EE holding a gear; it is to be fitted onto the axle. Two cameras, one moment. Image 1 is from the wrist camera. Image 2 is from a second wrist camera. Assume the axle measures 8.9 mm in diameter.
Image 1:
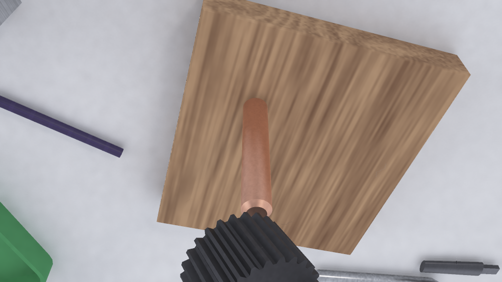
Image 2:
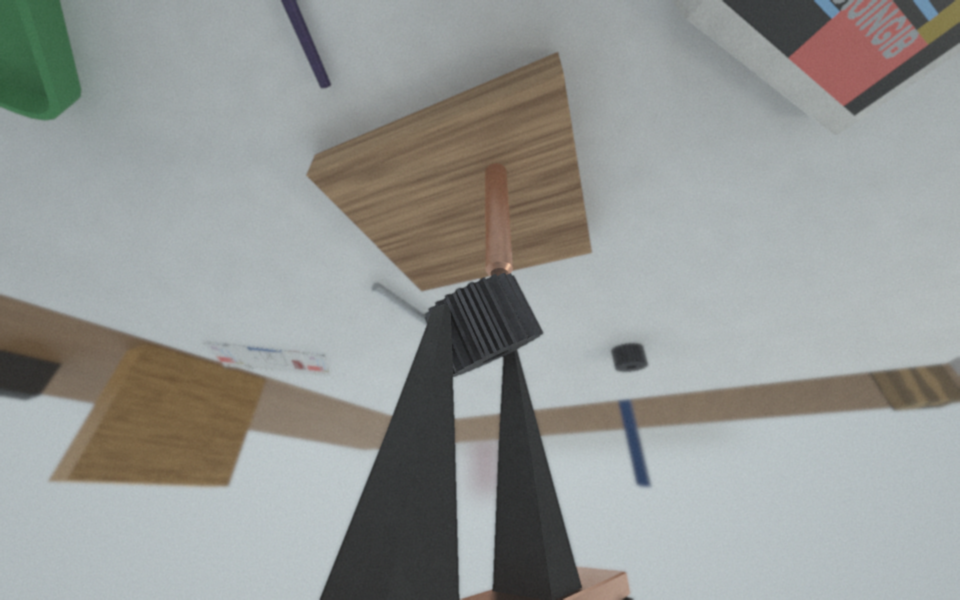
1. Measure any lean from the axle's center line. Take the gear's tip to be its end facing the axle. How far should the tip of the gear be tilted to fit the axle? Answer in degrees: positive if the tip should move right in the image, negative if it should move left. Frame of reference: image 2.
+24°

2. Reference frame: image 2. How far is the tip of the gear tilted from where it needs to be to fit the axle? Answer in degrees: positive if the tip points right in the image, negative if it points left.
-24°

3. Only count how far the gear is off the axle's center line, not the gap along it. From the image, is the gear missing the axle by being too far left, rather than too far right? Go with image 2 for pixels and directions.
Yes

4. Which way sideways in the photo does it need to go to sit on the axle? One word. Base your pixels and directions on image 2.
right

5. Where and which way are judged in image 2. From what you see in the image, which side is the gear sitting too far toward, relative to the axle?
The left

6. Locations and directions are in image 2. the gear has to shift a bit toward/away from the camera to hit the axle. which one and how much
away, 1 mm

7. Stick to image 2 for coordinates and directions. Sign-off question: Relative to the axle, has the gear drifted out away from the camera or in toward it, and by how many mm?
In toward the camera, 1 mm

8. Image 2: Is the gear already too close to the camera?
Yes

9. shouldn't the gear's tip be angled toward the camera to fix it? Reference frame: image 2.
no

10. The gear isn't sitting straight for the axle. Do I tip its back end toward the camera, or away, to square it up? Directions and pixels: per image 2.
Toward

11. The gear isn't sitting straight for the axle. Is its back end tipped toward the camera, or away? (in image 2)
Away
